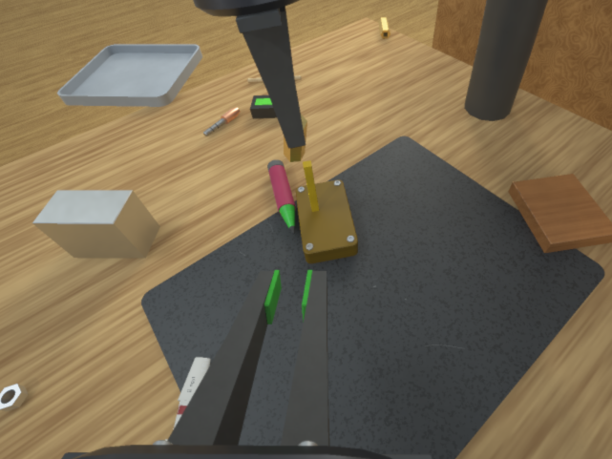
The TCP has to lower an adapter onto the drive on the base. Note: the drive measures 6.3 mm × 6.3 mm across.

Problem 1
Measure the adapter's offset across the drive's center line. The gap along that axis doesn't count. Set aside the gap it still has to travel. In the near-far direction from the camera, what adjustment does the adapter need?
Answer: Move it nearer the camera.
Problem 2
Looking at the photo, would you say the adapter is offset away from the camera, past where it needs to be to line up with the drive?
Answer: Yes
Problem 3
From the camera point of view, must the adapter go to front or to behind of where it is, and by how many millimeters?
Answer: To front, 7.9 mm
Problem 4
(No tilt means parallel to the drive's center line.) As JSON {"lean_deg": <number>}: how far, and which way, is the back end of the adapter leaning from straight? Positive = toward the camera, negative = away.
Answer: {"lean_deg": 20}
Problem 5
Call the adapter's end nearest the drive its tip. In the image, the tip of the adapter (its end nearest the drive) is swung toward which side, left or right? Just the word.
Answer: left
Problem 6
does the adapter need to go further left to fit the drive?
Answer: no
